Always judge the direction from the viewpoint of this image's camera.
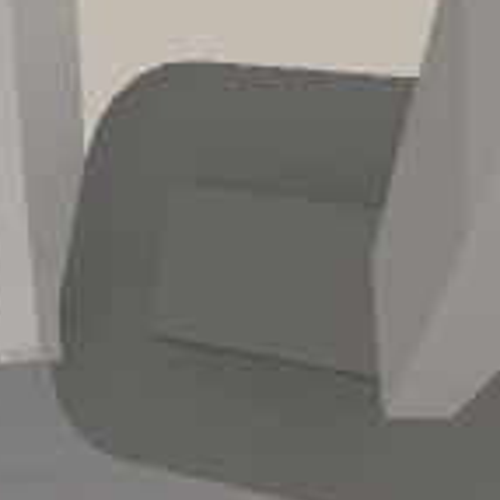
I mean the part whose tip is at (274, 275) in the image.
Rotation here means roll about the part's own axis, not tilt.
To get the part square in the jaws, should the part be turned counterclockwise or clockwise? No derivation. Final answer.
counterclockwise
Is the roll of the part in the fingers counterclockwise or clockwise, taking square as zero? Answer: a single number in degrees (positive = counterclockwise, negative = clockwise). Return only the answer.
-16
